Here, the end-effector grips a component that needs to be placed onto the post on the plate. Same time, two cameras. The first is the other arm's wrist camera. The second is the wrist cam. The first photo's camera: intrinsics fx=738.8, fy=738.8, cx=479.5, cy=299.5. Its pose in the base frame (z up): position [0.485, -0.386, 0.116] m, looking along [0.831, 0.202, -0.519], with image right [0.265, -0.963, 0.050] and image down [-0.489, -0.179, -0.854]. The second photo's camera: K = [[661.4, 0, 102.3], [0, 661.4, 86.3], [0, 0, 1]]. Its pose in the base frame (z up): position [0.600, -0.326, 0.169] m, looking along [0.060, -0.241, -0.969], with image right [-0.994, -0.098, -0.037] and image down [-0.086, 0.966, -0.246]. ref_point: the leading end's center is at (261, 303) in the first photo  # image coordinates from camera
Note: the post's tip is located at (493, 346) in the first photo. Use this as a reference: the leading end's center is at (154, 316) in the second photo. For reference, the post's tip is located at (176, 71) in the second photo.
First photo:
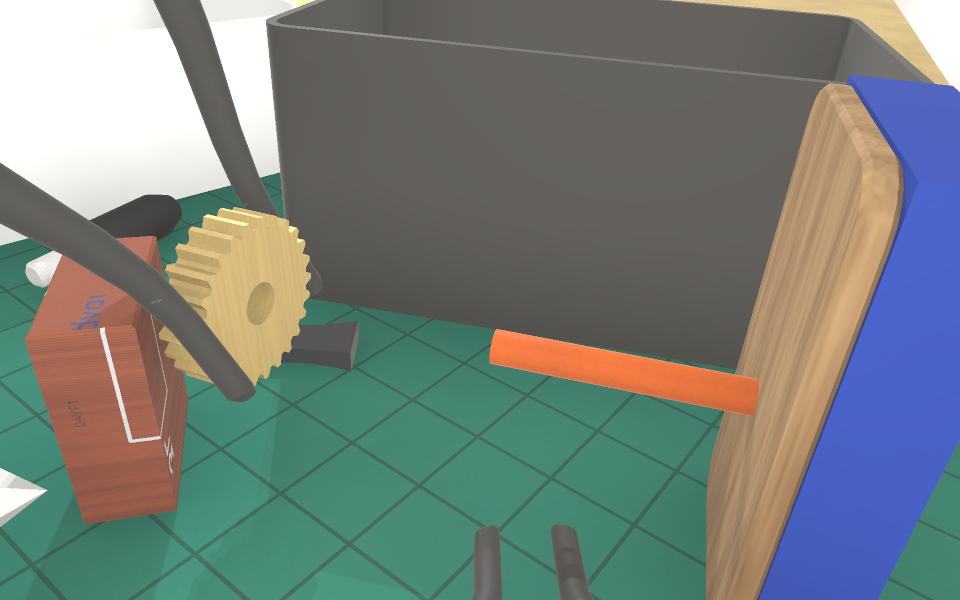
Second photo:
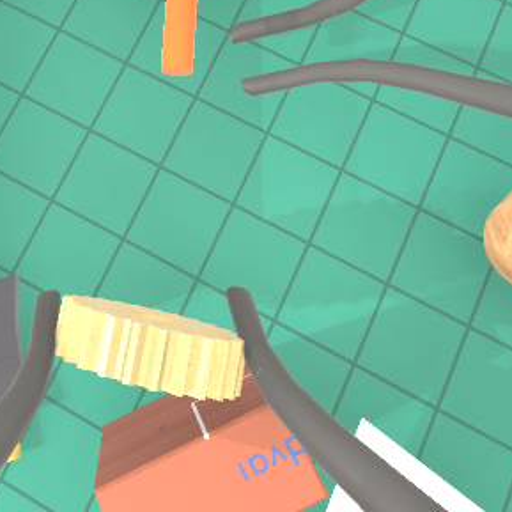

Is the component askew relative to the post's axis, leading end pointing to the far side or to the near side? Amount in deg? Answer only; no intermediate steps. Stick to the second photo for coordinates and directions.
0.5° to the near side
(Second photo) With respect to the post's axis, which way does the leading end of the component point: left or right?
right
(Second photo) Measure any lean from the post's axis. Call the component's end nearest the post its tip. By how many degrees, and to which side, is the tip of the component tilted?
6.9° to the right
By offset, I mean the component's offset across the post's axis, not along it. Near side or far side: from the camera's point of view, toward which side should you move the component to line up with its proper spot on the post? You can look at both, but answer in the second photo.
Near side
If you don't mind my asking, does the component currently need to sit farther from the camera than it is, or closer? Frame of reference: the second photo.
closer
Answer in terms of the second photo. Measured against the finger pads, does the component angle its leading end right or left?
right
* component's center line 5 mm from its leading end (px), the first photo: (239, 297)
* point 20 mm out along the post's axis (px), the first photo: (390, 326)
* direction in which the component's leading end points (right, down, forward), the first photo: [0.93, 0.22, -0.30]
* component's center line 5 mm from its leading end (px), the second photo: (149, 344)
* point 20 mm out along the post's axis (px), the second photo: (169, 170)
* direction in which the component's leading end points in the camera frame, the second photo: [0.21, -0.95, 0.22]
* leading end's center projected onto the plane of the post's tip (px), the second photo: (171, 72)
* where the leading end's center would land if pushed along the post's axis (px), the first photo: (494, 349)
